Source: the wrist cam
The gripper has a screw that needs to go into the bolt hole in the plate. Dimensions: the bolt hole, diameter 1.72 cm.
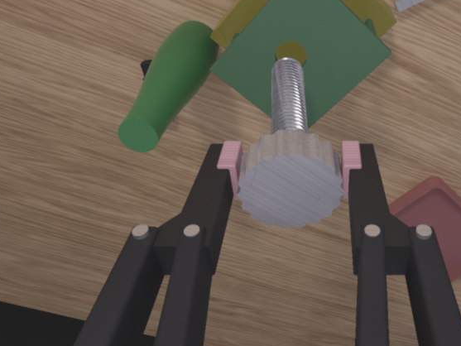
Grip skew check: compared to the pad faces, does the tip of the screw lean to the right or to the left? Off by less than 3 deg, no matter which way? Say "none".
left
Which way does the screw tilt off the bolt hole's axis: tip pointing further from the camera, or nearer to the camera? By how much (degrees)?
nearer, 5 deg
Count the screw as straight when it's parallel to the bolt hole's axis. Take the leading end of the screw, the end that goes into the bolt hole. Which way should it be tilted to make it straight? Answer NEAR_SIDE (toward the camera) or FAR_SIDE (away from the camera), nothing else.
FAR_SIDE
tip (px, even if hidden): (287, 70)
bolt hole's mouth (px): (290, 56)
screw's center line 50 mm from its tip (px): (289, 131)
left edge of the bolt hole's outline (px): (274, 54)
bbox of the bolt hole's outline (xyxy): [274, 41, 306, 71]
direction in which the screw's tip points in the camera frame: [-0.08, -0.66, 0.75]
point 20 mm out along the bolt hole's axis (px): (288, 72)
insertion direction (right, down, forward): [-0.01, -0.58, 0.81]
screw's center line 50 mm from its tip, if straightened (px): (280, 120)
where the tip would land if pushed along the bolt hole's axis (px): (289, 57)
